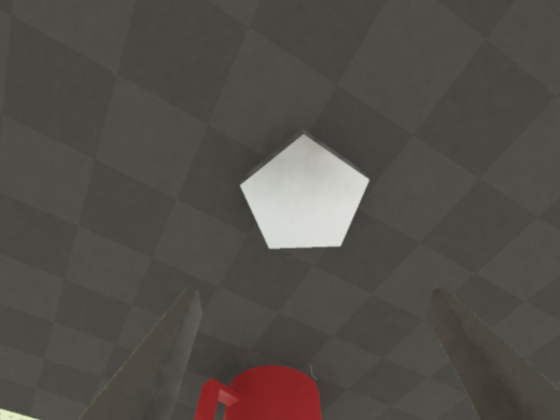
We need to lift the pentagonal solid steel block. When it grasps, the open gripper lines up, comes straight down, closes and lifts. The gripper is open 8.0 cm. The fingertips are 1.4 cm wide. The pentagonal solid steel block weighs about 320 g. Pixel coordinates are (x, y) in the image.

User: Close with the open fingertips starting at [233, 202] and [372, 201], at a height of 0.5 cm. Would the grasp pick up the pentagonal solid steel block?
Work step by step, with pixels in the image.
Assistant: Way in: clear.
The fingers overlap it by 0.9 cm from their tips.
Width at the pads: 6.1 cm
Once gripped, the pads press on it about 20° from head-on.
Weight: about 320 g
Center of mass: [303, 197], 0.4 cm horizontally from the middle of where it's gripped
The pads can hold that.
Answer: Yes.
